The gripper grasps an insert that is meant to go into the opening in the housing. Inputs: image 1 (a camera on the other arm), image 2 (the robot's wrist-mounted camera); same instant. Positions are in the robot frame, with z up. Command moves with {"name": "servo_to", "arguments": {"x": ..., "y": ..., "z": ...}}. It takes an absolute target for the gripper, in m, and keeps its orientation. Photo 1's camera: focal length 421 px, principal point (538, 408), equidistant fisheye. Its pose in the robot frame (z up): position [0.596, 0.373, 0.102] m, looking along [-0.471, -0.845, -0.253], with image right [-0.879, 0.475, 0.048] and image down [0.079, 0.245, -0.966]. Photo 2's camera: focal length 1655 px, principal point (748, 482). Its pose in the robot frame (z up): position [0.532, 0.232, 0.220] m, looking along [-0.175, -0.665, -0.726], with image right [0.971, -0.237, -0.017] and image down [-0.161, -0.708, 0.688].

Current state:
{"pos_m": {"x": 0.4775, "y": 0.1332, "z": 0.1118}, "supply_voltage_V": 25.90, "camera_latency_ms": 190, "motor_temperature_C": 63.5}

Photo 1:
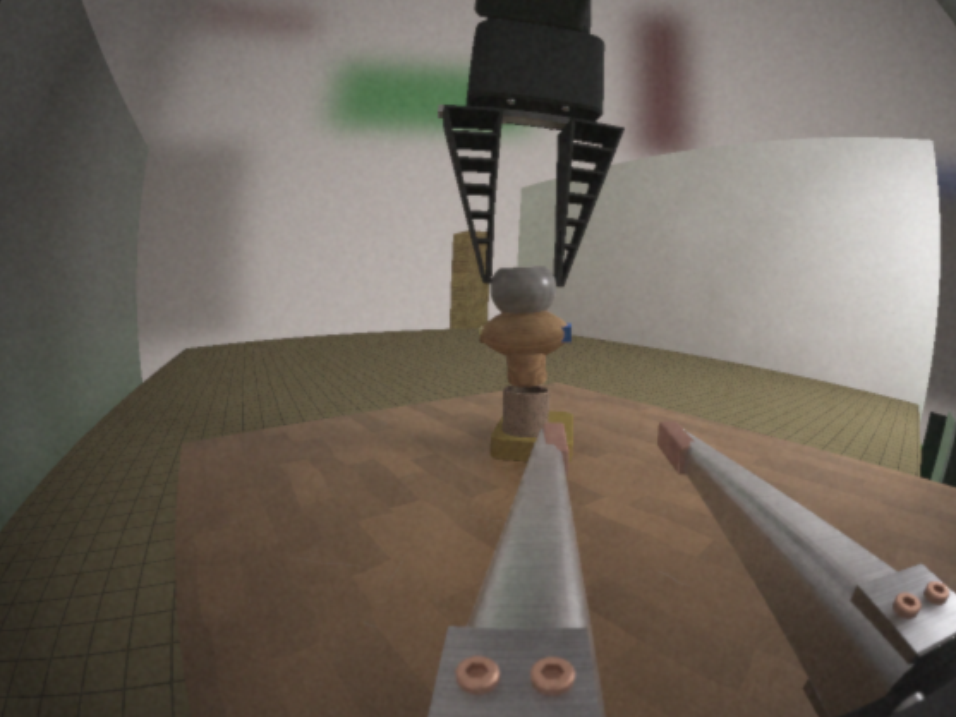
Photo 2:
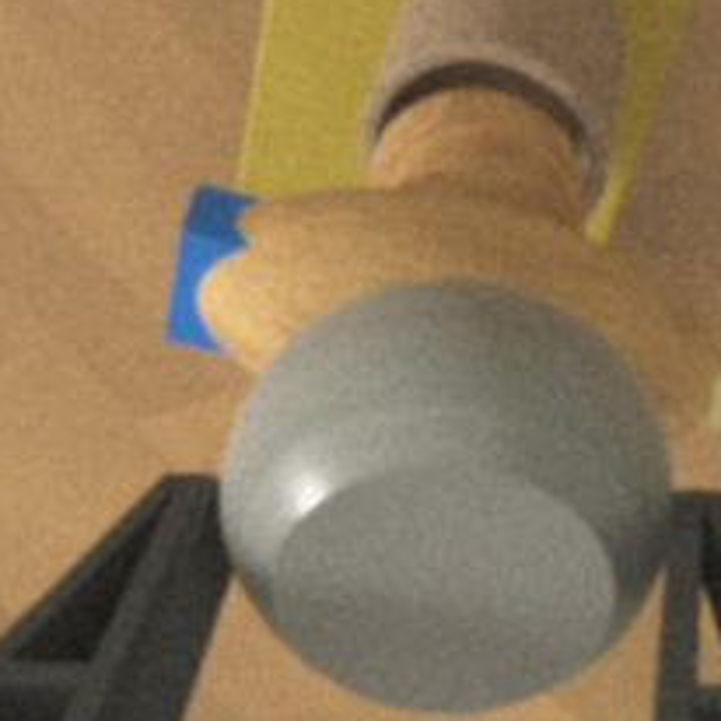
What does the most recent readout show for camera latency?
190 ms
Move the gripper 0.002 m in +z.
{"name": "servo_to", "arguments": {"x": 0.4775, "y": 0.1332, "z": 0.1138}}
